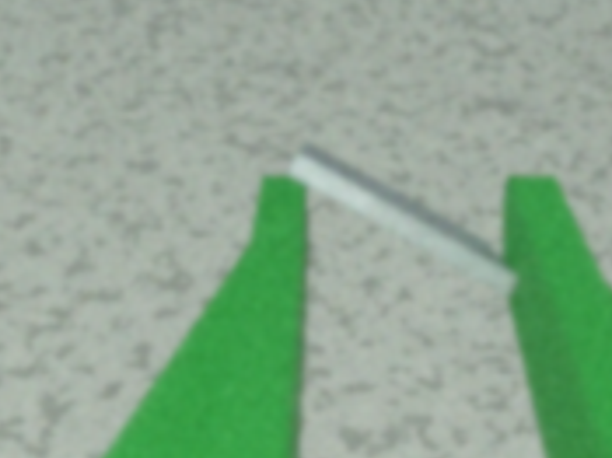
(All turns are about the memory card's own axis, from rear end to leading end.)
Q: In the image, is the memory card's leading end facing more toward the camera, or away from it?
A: away
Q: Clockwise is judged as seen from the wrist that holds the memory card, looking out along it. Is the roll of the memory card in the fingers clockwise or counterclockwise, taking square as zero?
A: clockwise
